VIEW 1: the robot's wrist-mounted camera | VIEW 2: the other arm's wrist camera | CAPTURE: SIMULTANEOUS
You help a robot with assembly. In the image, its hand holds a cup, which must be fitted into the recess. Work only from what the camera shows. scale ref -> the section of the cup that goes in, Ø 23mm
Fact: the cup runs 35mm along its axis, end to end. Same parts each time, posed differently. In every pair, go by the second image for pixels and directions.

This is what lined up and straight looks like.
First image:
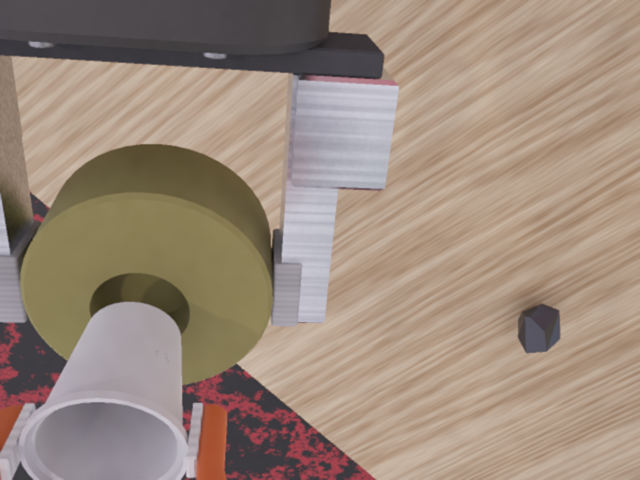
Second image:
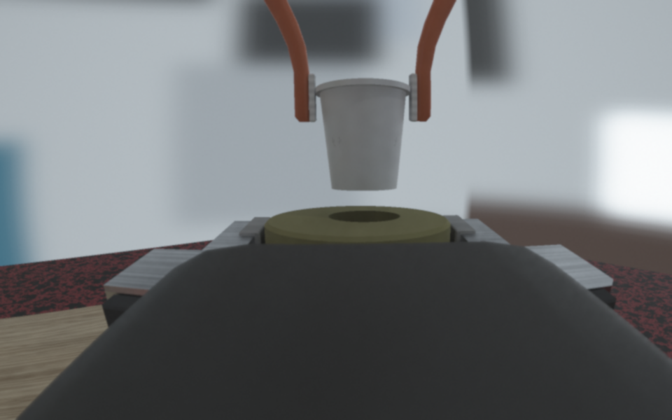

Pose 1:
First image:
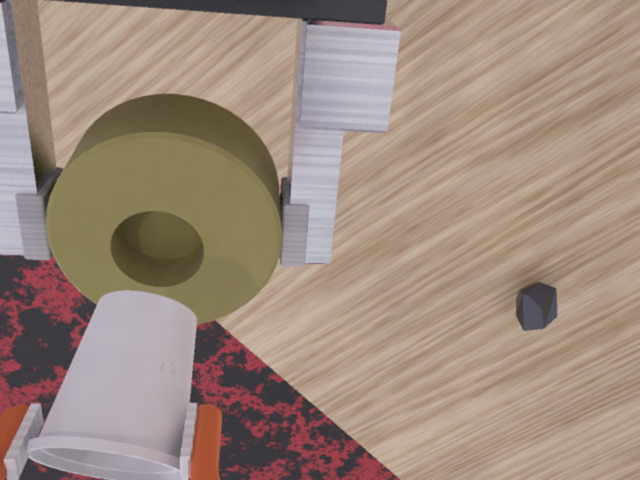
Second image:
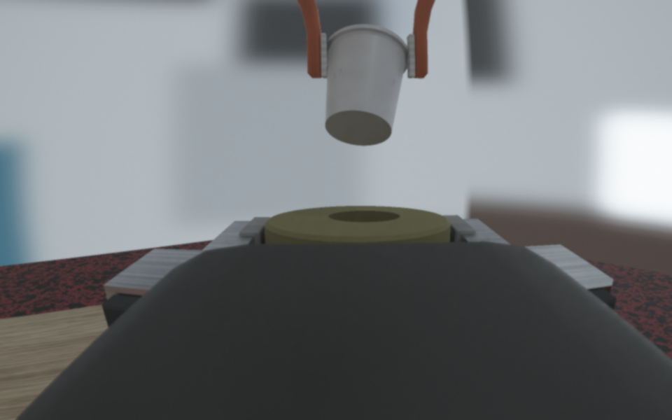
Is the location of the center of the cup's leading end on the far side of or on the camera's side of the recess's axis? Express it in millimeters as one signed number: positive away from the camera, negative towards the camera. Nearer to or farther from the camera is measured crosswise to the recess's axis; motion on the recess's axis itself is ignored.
-2.9
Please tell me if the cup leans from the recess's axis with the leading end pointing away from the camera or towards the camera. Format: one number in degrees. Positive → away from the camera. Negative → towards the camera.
-27
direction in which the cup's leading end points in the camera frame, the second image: [-0.13, 0.94, -0.31]
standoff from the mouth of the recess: 30.4 mm

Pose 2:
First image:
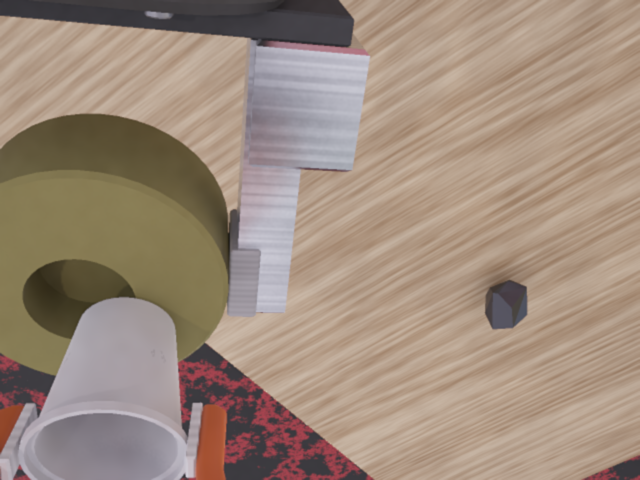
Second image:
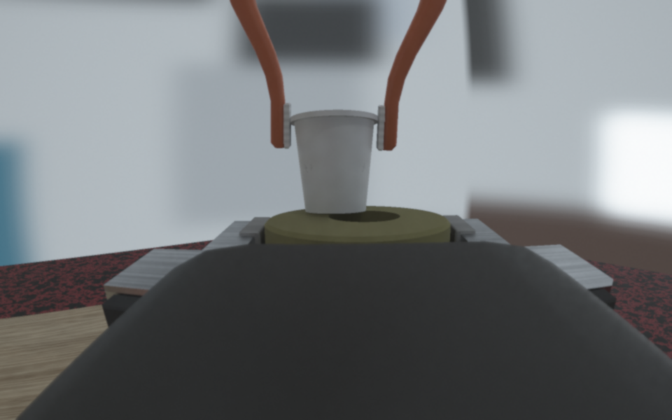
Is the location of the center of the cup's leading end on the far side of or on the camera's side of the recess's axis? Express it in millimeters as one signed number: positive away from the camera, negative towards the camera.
8.6
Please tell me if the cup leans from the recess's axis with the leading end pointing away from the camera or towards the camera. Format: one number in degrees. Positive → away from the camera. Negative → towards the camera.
-3
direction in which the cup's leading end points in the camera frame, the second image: [0.02, 1.00, 0.09]
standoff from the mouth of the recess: 0.7 mm

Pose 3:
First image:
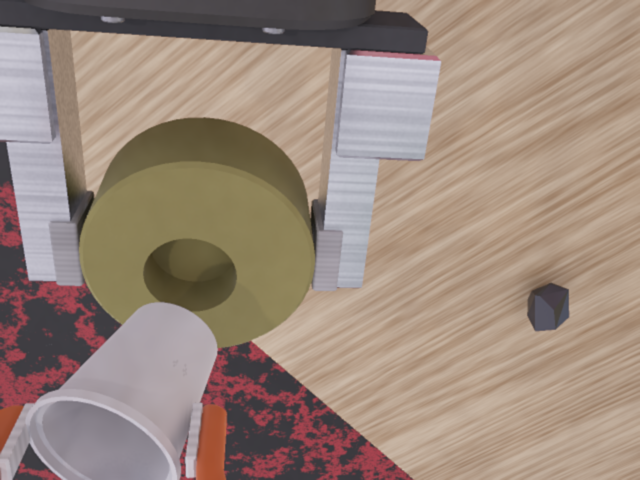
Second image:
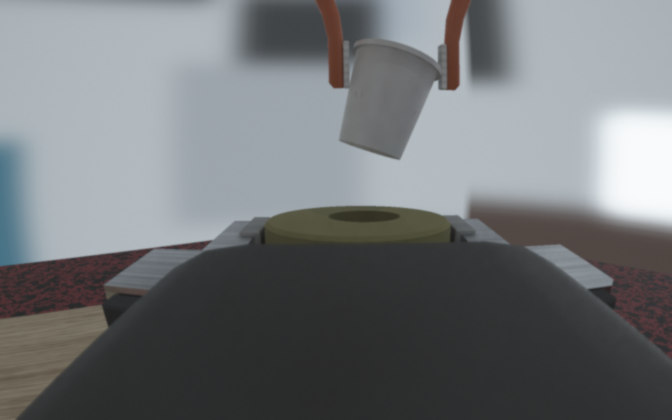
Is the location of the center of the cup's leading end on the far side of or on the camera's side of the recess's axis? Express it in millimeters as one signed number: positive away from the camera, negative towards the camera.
1.6
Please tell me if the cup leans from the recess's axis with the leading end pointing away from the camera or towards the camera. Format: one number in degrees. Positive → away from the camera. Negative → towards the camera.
-2
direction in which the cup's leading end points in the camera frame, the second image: [-0.30, 0.95, 0.13]
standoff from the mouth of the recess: 23.4 mm
